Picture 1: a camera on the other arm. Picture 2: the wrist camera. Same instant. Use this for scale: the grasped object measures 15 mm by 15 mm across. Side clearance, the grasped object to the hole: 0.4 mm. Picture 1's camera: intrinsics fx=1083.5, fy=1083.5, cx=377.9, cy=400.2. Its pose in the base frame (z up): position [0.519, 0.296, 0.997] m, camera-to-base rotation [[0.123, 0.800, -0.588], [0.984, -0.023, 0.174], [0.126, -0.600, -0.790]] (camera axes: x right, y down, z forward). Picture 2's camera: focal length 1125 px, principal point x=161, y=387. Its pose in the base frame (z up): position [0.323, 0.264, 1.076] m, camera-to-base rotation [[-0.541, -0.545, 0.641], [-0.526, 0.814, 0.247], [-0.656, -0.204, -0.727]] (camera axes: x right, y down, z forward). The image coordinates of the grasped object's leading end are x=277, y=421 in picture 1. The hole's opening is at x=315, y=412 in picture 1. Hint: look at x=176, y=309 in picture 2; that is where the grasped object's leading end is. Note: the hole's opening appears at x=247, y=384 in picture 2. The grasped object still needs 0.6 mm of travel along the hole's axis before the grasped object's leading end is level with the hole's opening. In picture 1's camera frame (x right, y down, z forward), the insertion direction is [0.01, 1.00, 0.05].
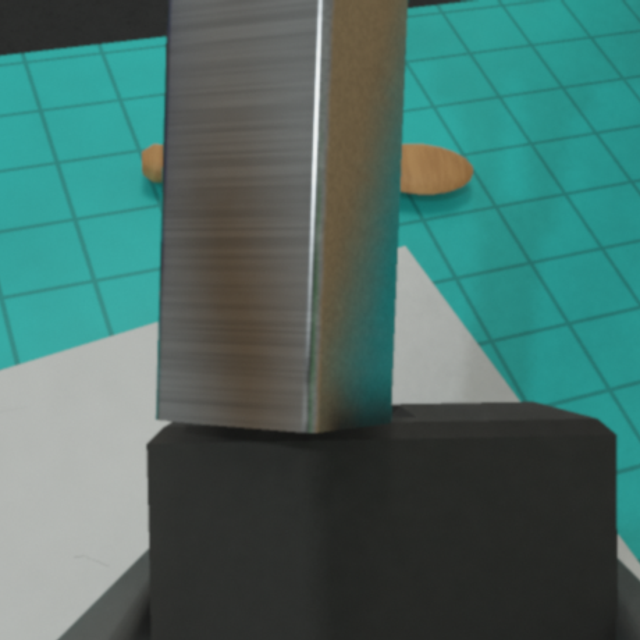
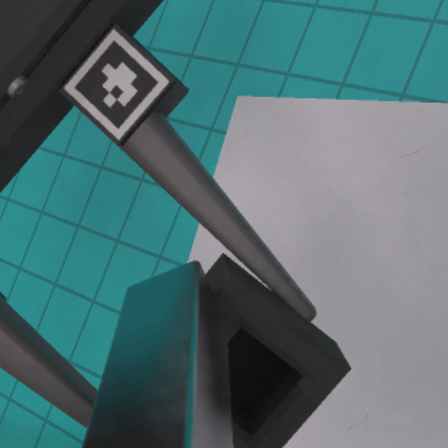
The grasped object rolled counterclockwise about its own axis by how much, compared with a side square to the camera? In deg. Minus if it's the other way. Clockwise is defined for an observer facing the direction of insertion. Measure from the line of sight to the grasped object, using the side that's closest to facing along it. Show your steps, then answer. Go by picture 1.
Across its tip, its midline runs from x=202, y=415 to x=357, y=427
Square to the camera, that would run from x=187, y=418 to x=366, y=424
So it's rolled about 30° clockwise
=> -30

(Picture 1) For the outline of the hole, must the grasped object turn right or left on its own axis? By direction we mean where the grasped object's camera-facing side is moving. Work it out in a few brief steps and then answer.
Across its tip, its midline runs from x=202, y=415 to x=357, y=427
Matched to the hole, that would run from x=187, y=418 to x=366, y=424
So it's rolled about 29° left
=> Right

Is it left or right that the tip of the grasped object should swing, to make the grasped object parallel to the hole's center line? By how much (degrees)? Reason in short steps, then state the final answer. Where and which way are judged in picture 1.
Tip at x=277, y=421
30 mm back along its center line: x=289, y=59
If it were straight, that would be at x=270, y=58
The difference has a component of 19.2 px right
At about 12.17 px/mm, that's 19.2 / 12.17 = 1.6 mm
Its rear end leans asin(1.6 / 30) = 3° that way, so its tip points left
=> Right, 3°

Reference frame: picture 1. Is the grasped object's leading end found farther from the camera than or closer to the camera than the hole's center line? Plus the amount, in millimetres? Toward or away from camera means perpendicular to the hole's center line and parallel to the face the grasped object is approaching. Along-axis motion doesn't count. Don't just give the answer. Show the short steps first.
Picture 1: tip at x=277, y=421, hole at x=315, y=412
Picture 2: tip at x=176, y=309, hole at x=247, y=384
Let g be the gap along the axis, d the offset away from picture 1's camera, and s the offset to the right in picture 1
s ≈ -3.5 mm
In picture 1 it looks -0.7 mm out along the axis: 1.0 g + 0.06 d = -0.7
In picture 2 it looks -16.8 mm out along the axis: 0.29 g + 0.75 d + 0.6 s = -16.8
Solving: g = 0.5 mm, d = -19.8 mm
=> Closer, 19.8 mm

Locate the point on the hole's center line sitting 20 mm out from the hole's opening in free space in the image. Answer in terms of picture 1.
x=312, y=216

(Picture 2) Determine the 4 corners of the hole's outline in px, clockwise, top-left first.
x=241, y=328, x=304, y=378, x=252, y=439, x=189, y=391

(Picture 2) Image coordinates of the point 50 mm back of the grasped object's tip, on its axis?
x=167, y=398

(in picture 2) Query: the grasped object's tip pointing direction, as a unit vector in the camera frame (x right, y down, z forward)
[0.04, -0.33, 0.94]

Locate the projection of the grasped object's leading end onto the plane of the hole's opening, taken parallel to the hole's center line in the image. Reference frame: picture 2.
x=176, y=308

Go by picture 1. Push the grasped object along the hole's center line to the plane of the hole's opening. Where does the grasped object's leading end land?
x=277, y=428

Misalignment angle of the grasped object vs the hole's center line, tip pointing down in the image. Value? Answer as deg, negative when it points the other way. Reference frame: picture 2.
-2

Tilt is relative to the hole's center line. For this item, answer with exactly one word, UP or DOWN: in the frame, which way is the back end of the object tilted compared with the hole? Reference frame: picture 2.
DOWN
